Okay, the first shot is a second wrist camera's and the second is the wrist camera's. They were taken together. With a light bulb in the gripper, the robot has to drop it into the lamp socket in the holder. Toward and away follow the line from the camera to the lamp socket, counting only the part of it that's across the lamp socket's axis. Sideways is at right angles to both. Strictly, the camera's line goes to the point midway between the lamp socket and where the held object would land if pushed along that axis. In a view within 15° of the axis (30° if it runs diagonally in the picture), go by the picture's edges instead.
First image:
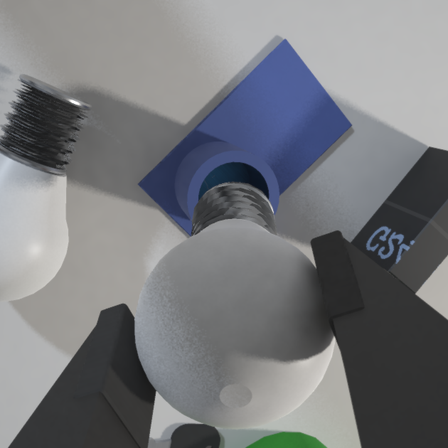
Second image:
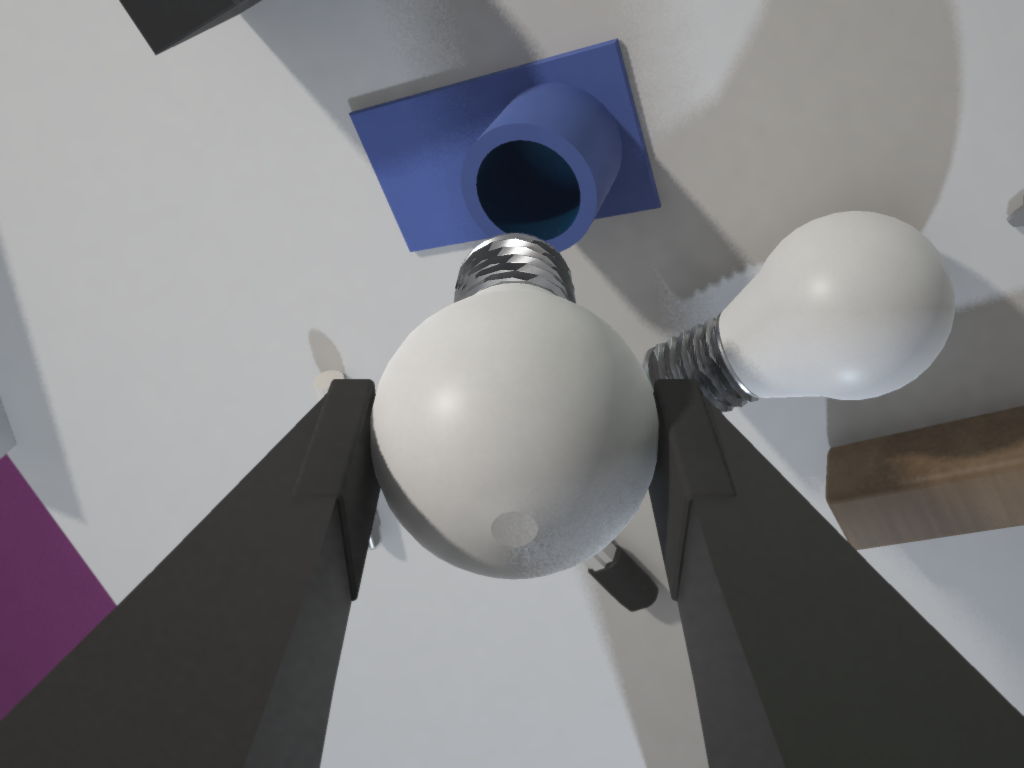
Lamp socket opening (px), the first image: (234, 198)
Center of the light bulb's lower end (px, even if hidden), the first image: (233, 218)
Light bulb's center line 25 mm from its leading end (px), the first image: (234, 259)
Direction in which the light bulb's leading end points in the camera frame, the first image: [0.00, -0.53, 0.85]
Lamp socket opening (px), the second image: (527, 192)
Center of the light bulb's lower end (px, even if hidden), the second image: (514, 285)
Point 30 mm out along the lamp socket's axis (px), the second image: (486, 251)
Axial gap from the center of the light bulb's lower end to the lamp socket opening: 34 mm
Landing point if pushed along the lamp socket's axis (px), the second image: (557, 214)
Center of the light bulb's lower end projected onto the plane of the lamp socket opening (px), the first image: (210, 196)
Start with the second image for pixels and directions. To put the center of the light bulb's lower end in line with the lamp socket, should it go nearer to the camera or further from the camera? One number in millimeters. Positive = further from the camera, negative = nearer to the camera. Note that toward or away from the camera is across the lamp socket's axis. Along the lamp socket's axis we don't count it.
0
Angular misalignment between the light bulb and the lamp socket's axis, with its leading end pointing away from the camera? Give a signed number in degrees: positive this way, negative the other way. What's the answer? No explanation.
15.0
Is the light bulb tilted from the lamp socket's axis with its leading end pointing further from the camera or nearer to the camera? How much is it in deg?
15.0° further
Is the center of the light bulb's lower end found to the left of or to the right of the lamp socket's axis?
Right
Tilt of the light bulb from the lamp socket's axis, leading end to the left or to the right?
Left
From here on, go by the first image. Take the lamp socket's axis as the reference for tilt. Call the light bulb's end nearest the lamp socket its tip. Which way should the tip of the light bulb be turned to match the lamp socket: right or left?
Left
